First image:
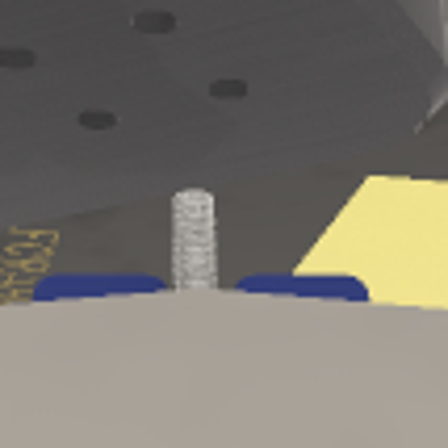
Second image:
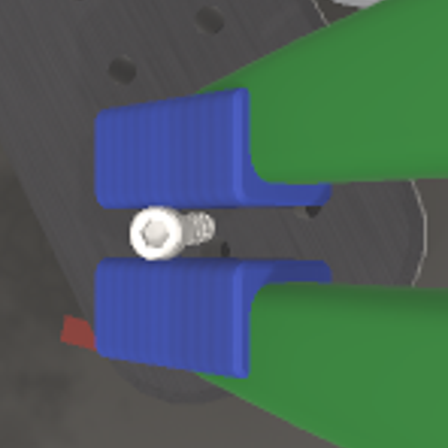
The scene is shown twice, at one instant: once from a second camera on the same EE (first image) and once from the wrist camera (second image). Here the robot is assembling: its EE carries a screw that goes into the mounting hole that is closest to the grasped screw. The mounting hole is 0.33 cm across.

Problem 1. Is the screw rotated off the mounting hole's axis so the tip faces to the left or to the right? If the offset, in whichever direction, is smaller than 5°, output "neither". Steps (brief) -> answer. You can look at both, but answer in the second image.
Tip at (201, 227)
10 mm back along its center line: (178, 230)
If it were straight, that would be at (177, 227)
The difference has a component of 0.5 px to the right
At about 10.42 px/mm, that's 0.5 / 10.42 = 0.0 mm
Its tail end leans asin(0.0 / 10) = 0° that way
Final answer: neither
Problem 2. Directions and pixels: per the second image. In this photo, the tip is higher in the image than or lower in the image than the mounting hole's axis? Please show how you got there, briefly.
Tip at (201, 227), mounting hole at (214, 252)
Gap along the axis ≈ 8.8 mm
Pushed straight in, it lands at (218, 227)
Its miss has a component of 24.1 px toward the top of the picture
Scale that way ≈ 9.26 px/mm
Offset = 24.1 / 9.26 = 2.6 mm
Final answer: Higher
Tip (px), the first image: (193, 197)
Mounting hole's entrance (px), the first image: (228, 89)
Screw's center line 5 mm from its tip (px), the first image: (195, 265)
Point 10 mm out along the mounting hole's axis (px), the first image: (230, 216)
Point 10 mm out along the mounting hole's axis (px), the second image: (194, 253)
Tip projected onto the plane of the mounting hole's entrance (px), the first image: (193, 86)
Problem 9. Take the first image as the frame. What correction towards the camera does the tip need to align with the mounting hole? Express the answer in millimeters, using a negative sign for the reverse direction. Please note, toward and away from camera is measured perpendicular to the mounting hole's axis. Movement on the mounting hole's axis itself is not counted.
-0.4
